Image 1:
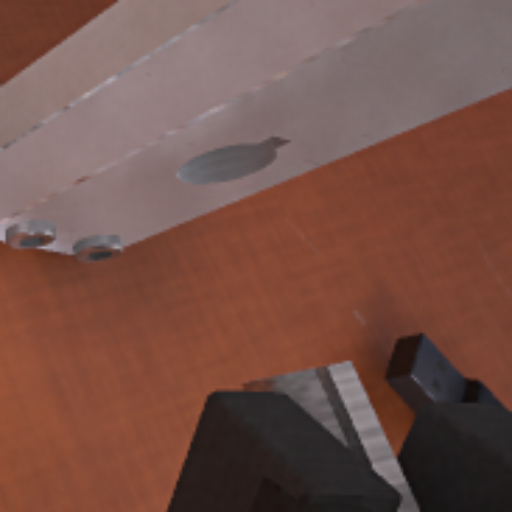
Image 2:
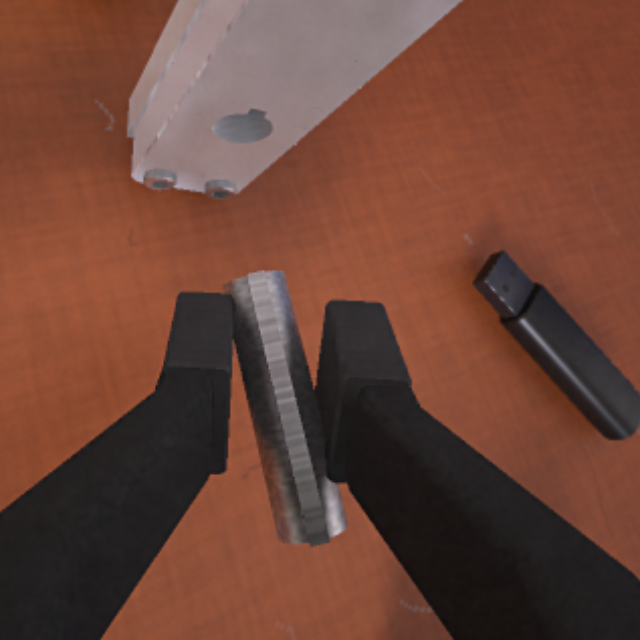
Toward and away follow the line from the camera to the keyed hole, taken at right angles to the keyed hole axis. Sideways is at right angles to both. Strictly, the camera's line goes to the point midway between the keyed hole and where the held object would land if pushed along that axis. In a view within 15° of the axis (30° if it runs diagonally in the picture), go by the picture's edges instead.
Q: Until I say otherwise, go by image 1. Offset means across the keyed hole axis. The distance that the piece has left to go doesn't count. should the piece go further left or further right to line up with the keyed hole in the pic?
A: further left
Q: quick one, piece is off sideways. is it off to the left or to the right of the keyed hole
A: to the right
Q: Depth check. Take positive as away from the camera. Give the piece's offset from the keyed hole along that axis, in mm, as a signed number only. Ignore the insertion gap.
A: +1.4
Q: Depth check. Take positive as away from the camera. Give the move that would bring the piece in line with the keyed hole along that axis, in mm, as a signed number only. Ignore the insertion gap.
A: -1.4
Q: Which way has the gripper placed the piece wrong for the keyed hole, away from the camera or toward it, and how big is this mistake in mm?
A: Away from the camera, 1.4 mm.
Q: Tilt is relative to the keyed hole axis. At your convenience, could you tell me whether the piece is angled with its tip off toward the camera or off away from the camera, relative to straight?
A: Toward
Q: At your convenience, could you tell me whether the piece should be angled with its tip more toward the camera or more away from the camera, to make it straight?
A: Away
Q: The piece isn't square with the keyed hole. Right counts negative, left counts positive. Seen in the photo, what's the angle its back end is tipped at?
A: -7°
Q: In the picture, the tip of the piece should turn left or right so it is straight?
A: right
